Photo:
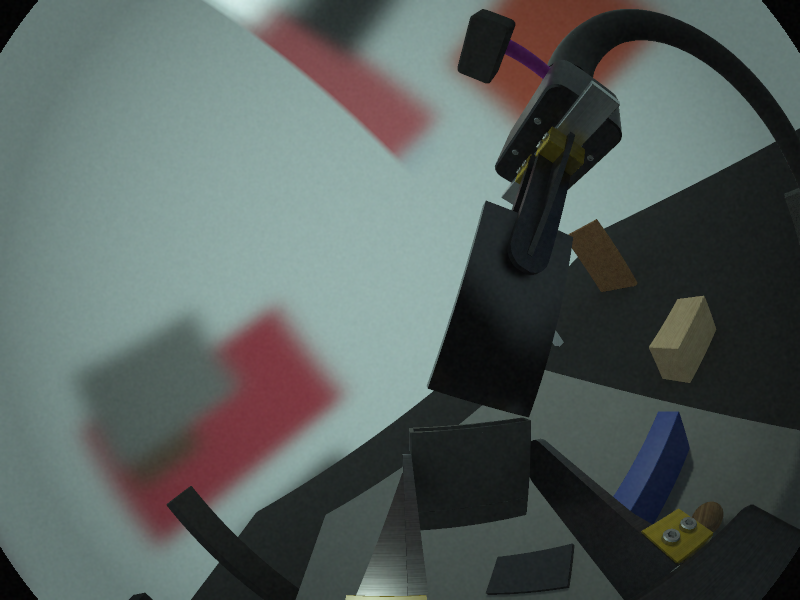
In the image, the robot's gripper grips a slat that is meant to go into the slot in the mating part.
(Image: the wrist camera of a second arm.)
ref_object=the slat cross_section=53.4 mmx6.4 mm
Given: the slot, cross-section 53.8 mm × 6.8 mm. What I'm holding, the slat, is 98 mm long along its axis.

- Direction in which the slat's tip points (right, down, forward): [-0.33, 0.94, -0.13]
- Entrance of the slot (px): (471, 426)
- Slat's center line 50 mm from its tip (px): (510, 305)
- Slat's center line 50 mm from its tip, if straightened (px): (473, 301)
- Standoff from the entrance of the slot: 9.9 mm
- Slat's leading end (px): (479, 403)
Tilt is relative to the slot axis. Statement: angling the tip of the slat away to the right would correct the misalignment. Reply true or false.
true
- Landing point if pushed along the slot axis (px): (479, 423)
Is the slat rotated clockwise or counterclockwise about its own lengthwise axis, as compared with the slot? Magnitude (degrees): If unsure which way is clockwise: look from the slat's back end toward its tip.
Clockwise, 1°
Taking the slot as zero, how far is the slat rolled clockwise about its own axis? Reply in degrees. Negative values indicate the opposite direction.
+1
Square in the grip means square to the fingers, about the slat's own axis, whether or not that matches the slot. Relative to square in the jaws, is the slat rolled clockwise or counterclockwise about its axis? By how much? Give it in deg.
Clockwise, 6°
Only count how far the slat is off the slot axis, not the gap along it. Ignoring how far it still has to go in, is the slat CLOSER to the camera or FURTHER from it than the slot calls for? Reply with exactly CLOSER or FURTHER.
FURTHER
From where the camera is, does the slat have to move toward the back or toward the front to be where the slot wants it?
front
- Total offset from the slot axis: 6.7 mm
